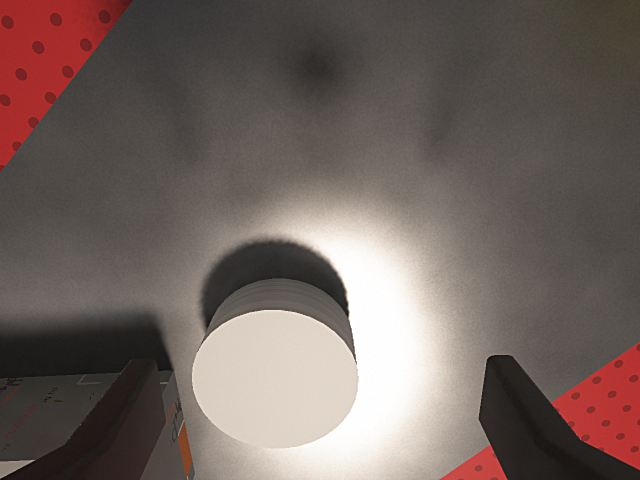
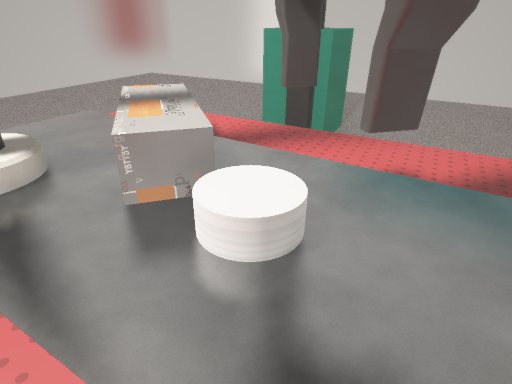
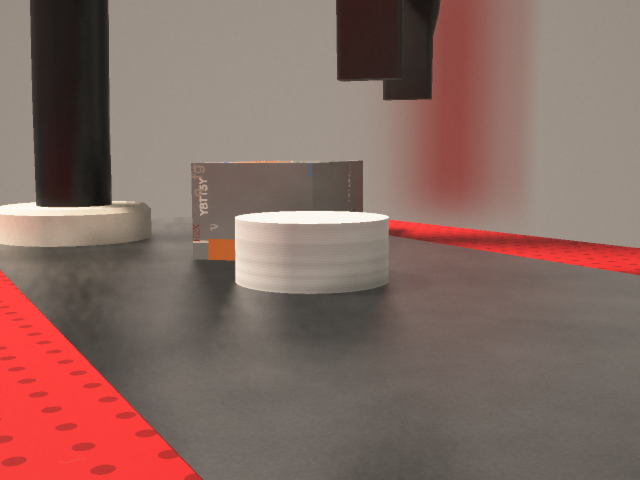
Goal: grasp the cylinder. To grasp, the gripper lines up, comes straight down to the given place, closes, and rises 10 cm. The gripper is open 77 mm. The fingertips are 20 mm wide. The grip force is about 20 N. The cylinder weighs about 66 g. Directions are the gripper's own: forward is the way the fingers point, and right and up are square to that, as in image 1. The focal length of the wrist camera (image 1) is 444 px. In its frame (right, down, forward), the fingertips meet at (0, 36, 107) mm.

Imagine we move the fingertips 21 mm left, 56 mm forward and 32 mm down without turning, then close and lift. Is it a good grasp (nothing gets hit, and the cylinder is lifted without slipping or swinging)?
Yes

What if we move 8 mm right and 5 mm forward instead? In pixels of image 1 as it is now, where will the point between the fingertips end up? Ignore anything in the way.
(355, 379)

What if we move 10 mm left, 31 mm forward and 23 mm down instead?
(292, 385)

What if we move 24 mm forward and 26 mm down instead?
(322, 409)
